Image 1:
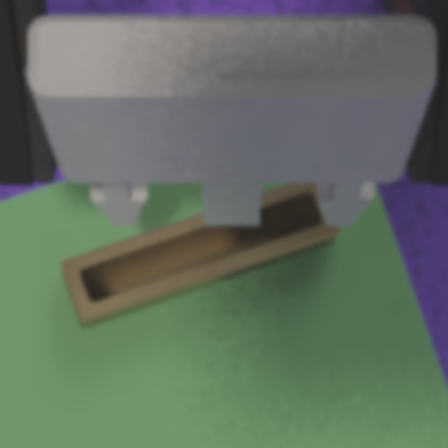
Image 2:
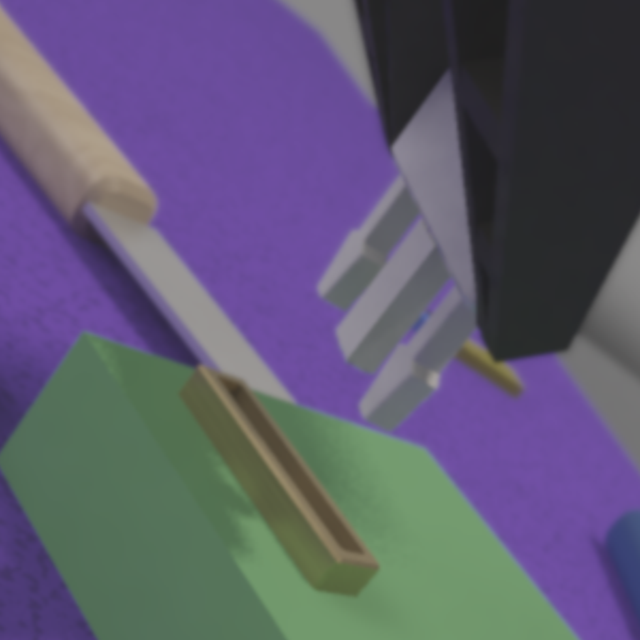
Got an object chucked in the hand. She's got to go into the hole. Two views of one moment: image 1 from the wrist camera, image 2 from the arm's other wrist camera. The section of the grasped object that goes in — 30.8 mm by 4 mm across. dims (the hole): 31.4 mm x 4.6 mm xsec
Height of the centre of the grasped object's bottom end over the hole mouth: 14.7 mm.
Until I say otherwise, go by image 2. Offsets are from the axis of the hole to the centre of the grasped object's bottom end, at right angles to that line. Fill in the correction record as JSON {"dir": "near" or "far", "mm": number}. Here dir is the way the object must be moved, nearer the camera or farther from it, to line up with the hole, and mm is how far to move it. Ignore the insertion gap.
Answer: {"dir": "near", "mm": 1.7}
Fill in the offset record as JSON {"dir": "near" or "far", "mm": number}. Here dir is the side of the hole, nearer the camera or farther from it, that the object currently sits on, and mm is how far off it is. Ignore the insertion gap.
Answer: {"dir": "far", "mm": 1.7}
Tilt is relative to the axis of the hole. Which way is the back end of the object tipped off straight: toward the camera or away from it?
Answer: The back end is tipped toward the camera.
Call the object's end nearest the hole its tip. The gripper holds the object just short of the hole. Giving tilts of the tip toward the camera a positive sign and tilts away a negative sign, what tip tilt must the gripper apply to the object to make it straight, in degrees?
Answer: +6°
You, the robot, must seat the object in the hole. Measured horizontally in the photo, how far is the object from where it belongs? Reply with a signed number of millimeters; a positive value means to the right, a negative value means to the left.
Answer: -1.9 mm
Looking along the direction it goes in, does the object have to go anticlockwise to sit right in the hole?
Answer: Yes
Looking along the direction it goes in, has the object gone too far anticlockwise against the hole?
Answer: No
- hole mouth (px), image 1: (201, 246)
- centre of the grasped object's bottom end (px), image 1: (231, 209)
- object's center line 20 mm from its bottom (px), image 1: (231, 142)
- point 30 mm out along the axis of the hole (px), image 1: (221, 175)
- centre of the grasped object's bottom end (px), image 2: (352, 355)
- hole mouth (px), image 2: (288, 462)
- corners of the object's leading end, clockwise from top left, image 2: (316, 285), (342, 299), (392, 433), (363, 419)
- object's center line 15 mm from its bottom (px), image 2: (430, 255)
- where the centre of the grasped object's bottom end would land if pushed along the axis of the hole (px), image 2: (279, 448)
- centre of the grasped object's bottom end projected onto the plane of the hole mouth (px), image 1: (221, 241)
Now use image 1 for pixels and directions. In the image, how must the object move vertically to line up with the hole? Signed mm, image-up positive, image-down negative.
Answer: -0.7 mm
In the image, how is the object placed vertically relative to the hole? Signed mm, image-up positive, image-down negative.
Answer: +0.7 mm
